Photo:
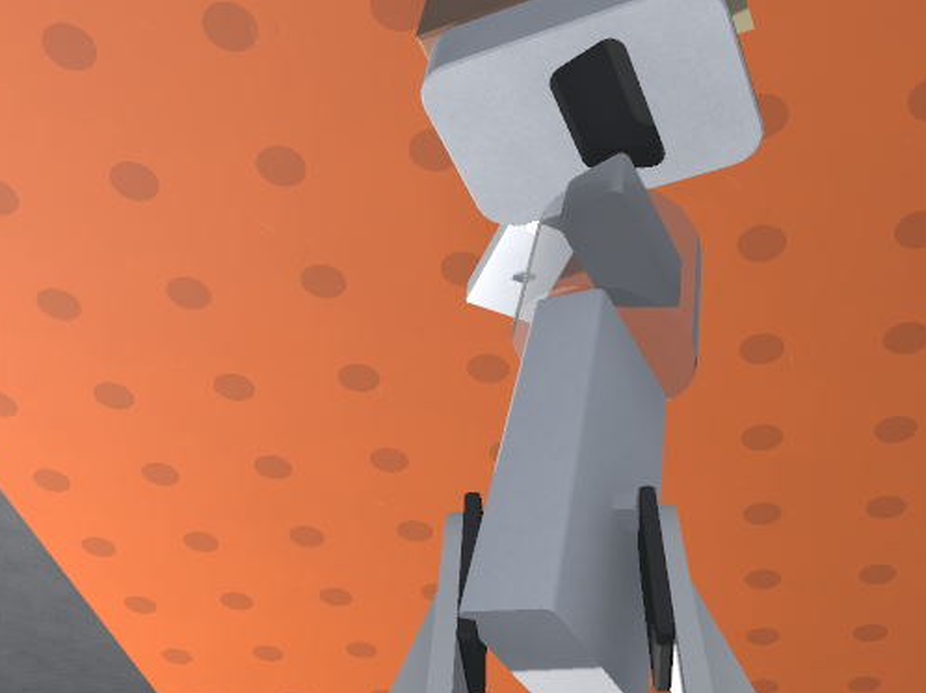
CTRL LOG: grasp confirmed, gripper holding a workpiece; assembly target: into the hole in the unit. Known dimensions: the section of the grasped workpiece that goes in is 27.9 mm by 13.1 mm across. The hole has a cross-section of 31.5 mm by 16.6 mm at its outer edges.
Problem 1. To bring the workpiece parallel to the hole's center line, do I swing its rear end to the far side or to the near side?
Near side
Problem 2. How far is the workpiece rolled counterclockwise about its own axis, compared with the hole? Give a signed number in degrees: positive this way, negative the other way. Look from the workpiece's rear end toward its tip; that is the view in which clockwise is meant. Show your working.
Across its tip, its midline runs from x=591, y=222 to x=655, y=207
Matched to the hole, that would run from x=590, y=220 to x=656, y=209
So it's rolled about 4° counterclockwise
Answer: +4
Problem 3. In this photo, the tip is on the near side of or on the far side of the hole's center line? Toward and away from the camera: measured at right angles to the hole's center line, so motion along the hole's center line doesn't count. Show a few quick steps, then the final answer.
Tip at x=622, y=215, hole at x=606, y=113
Gap along the axis ≈ 25.0 mm
Pushed straight in, it lands at x=615, y=137
Its miss has a component of 24.6 px to the far side
Scale that way ≈ 4.18 px/mm
Offset = 24.6 / 4.18 = 5.9 mm
Answer: Far side
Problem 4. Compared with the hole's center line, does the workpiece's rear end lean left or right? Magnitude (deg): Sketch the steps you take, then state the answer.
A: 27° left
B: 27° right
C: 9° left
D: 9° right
Tip at x=622, y=215
50 mm back along its center line: x=586, y=462
If it were straight, that would be at x=643, y=452
The difference has a component of 58.1 px left
At about 7.48 px/mm, that's 58.1 / 7.48 = 7.8 mm
Its rear end leans asin(7.8 / 50) = 9° that way, so its tip points right
Answer: C
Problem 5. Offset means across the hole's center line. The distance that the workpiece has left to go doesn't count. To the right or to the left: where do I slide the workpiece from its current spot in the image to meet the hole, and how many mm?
To the left, 1.6 mm
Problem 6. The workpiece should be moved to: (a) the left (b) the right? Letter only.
a
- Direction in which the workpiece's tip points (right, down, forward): [0.19, -0.61, 0.77]
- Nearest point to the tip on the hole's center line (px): x=611, y=189
